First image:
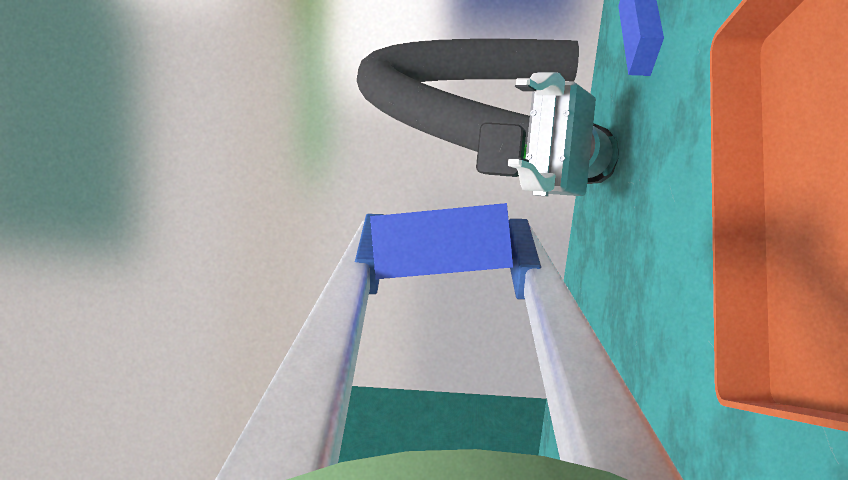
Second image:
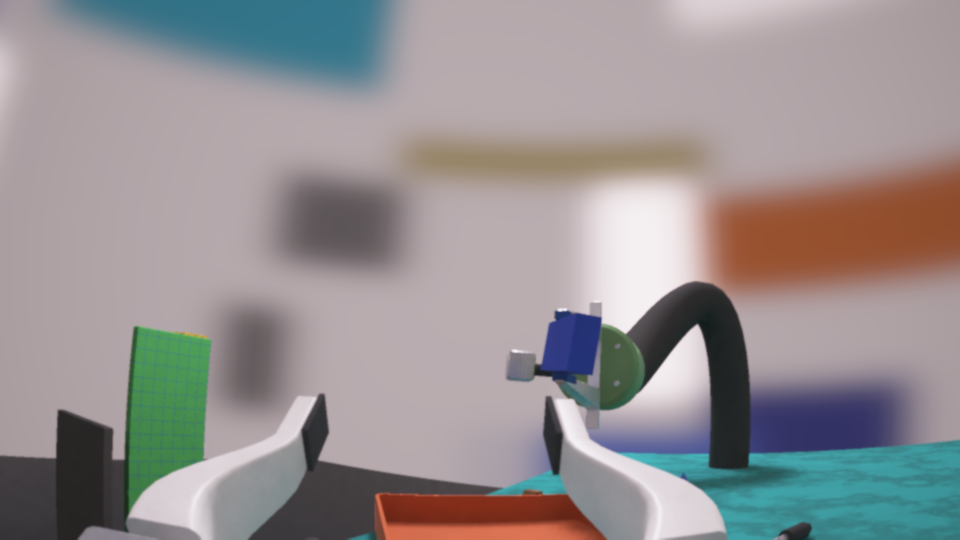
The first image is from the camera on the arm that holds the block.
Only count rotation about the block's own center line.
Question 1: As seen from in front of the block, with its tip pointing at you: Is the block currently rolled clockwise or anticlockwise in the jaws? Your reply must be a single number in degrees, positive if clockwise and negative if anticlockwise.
7
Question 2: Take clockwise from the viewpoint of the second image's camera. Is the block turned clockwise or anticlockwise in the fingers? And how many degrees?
clockwise, 7°
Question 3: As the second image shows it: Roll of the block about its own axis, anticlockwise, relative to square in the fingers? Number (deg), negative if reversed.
-7
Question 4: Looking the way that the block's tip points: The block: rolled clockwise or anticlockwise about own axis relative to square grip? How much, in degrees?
anticlockwise, 7°
